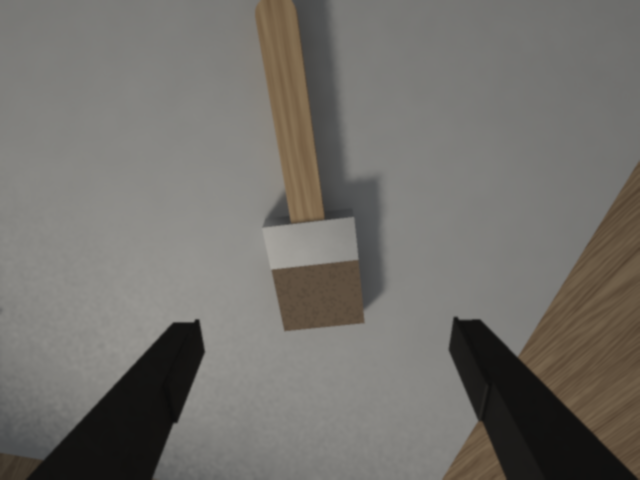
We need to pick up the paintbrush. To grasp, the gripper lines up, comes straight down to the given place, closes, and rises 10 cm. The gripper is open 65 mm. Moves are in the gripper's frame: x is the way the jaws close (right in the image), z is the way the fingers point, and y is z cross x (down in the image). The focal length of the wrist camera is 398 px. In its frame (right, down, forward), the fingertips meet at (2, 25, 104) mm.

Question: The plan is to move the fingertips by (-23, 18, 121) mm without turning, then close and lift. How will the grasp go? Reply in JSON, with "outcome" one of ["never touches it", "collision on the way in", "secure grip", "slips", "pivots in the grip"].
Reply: {"outcome": "collision on the way in"}
